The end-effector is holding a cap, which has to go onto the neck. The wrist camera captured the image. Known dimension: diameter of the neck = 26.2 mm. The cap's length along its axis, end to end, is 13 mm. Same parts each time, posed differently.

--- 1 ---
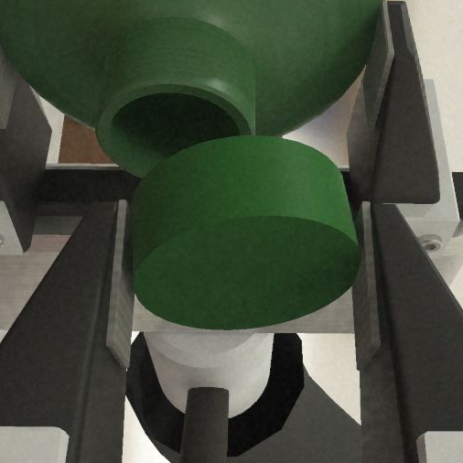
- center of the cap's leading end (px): (238, 204)
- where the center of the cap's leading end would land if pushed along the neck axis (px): (239, 138)

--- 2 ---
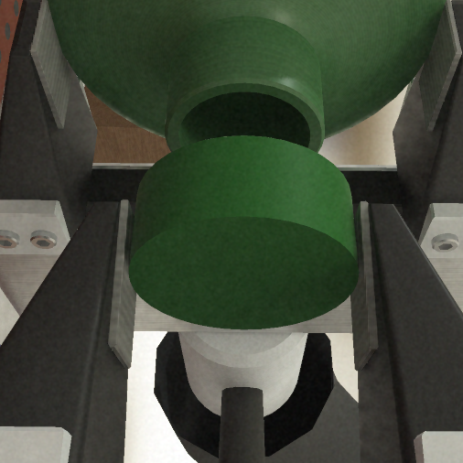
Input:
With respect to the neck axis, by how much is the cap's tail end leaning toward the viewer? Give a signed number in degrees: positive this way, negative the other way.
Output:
0
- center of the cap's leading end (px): (244, 204)
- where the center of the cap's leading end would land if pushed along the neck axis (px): (244, 138)

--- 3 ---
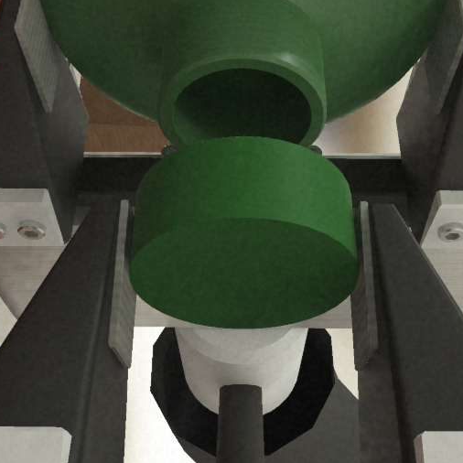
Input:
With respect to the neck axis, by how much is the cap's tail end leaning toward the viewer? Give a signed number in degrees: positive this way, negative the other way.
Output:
0
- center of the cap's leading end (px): (243, 204)
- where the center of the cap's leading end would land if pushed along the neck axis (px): (243, 147)

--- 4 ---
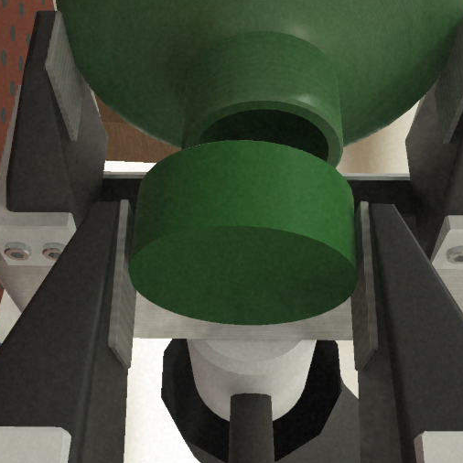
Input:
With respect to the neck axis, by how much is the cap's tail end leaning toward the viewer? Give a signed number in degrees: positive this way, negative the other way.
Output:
-3
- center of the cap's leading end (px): (245, 203)
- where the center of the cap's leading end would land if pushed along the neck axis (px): (245, 151)

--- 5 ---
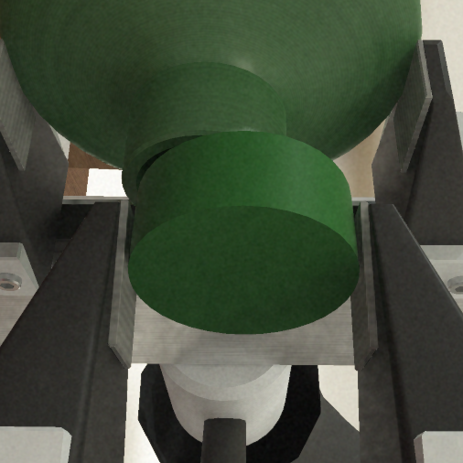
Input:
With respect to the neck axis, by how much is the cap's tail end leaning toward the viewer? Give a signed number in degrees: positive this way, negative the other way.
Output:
4
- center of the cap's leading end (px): (244, 205)
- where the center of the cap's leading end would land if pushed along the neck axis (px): (244, 186)
